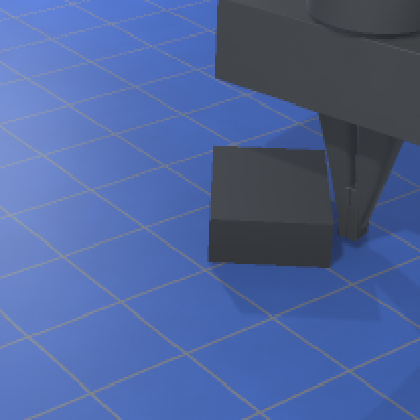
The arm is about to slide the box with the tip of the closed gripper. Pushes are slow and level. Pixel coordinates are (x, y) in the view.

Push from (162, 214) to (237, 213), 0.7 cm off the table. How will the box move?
It slides along with almost no turn.
